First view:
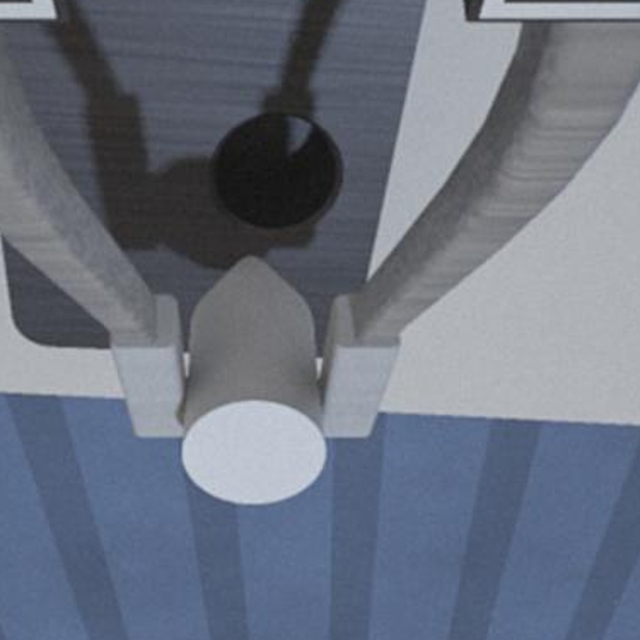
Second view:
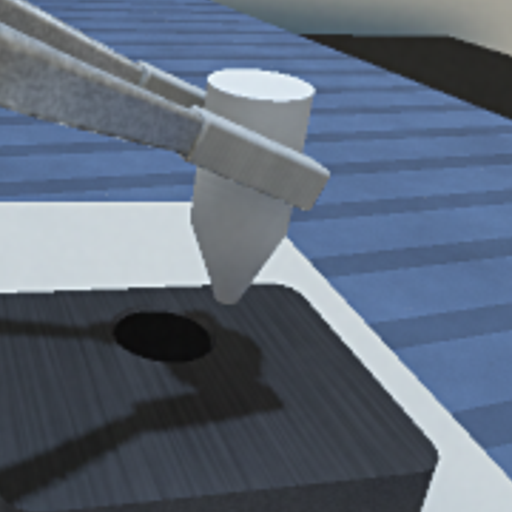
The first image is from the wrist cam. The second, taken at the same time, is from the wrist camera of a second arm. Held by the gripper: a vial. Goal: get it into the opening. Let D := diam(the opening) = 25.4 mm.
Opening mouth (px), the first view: [275, 178]
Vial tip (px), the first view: [251, 268]
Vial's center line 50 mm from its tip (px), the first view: [253, 432]
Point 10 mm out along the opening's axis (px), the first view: [278, 203]
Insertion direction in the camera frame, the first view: [-0.02, -0.72, 0.69]
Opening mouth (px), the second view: [162, 331]
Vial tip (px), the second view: [226, 298]
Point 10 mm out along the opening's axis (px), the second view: [167, 298]
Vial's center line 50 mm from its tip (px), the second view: [256, 107]
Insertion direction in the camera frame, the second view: [-0.09, 0.90, 0.43]
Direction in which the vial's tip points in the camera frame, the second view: [-0.07, 0.89, 0.45]
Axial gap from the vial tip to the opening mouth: 12 mm
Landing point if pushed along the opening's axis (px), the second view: [219, 338]
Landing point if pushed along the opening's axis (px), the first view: [249, 237]

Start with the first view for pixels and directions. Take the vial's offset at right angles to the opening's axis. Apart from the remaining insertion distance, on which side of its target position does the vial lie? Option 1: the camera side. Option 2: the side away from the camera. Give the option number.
2

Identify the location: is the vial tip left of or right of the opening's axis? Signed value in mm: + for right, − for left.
-7

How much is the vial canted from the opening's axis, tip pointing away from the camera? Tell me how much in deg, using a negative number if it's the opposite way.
2

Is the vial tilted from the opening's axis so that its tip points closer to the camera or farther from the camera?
Farther

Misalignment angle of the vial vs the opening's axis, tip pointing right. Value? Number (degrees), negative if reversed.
1

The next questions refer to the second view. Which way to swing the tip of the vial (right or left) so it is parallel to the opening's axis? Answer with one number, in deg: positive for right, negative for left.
-1
